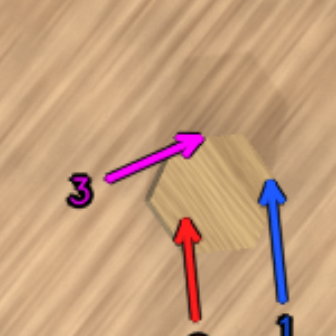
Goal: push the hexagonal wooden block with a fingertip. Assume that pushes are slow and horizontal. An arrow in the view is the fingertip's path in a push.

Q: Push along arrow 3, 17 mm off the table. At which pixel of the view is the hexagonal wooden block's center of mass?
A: (210, 194)

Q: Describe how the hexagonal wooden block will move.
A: It slides, and turns clockwise by about 25° (seen from above).
